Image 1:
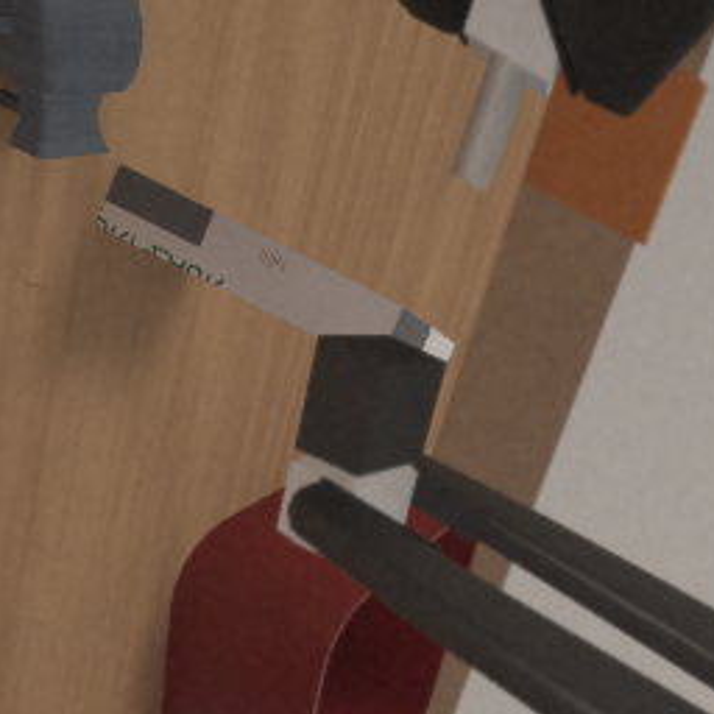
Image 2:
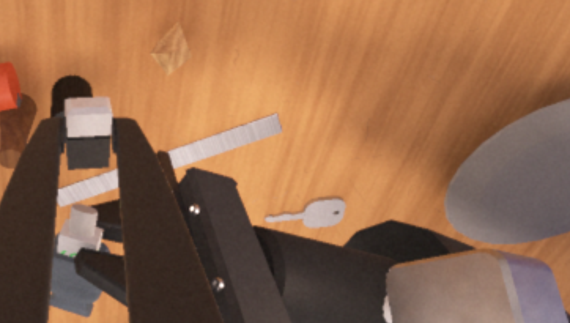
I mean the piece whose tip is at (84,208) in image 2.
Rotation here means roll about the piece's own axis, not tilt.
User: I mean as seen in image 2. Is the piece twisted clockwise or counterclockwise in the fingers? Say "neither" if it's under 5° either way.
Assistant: Clockwise

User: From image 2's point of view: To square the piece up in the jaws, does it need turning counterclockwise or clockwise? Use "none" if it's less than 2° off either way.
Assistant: Counterclockwise

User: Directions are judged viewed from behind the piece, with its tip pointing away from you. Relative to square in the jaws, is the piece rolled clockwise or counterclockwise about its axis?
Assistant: Counterclockwise
